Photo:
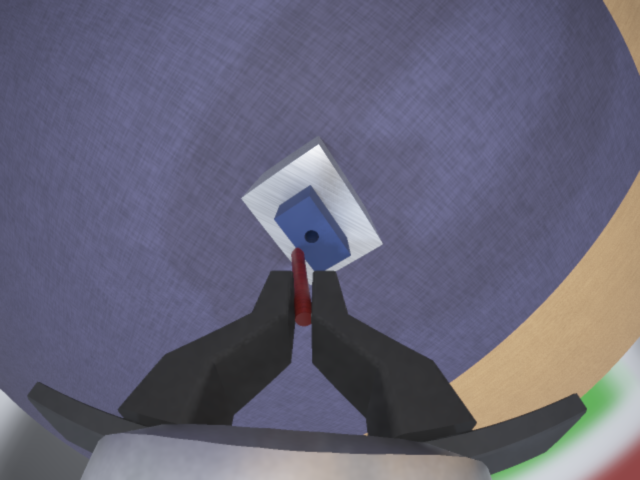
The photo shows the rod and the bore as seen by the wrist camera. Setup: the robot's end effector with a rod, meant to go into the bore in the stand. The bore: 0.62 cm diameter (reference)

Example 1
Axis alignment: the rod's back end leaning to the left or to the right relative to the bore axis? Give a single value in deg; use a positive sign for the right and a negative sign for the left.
6

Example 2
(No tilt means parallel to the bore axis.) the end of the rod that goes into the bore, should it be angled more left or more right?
right

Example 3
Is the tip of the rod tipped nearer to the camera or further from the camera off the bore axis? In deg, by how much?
Further, 1°

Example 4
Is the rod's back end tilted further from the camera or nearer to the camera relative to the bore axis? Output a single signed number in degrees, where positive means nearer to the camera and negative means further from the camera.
1

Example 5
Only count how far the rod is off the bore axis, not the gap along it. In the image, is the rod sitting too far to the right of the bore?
No

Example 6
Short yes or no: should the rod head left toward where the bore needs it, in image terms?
No

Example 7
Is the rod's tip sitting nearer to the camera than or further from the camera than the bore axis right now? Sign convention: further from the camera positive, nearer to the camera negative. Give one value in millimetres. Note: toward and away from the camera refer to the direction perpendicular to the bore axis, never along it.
6.9

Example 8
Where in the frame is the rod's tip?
(297, 251)

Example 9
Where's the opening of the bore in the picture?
(311, 236)

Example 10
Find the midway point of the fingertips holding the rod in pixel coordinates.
(303, 297)

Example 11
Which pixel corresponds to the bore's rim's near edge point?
(312, 230)

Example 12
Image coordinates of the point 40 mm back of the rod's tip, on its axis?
(303, 309)

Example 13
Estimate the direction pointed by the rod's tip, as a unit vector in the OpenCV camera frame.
[-0.11, -0.40, 0.91]

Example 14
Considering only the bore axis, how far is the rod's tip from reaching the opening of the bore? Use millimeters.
1.5 mm

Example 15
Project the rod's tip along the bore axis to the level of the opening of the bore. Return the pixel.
(297, 249)

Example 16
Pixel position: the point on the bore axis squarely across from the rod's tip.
(311, 238)

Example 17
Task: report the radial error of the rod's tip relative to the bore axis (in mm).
8.9 mm
